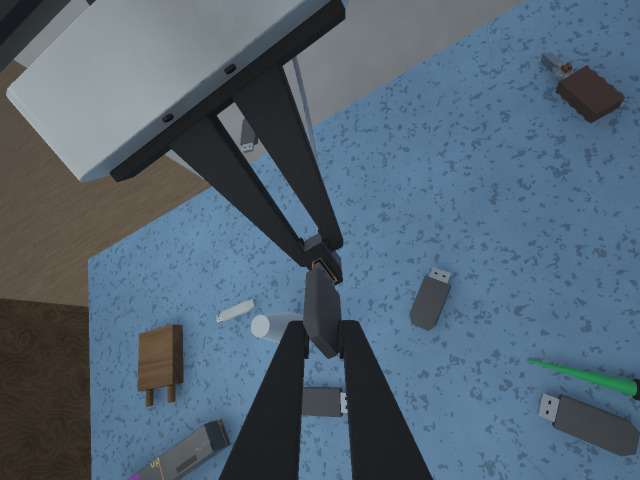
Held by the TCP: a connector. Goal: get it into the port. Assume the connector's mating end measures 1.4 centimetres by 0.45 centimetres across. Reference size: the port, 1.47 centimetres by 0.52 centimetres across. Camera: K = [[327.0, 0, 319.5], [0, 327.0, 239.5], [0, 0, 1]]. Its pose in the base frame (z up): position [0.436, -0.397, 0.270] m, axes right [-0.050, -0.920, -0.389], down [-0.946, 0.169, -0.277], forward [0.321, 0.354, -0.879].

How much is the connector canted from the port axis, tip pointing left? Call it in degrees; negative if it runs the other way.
-0.1
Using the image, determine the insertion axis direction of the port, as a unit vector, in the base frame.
[0.74, 0.23, -0.64]
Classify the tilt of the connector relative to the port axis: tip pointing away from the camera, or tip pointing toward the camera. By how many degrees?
toward, 0.2 degrees
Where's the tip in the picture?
(323, 273)
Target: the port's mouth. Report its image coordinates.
(323, 272)
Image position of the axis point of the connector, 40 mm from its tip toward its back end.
(323, 332)
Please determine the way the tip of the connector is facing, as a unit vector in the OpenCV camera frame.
[0.00, -0.49, 0.87]
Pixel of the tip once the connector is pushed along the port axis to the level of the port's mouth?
(323, 271)
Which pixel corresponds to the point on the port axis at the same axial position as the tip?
(323, 274)
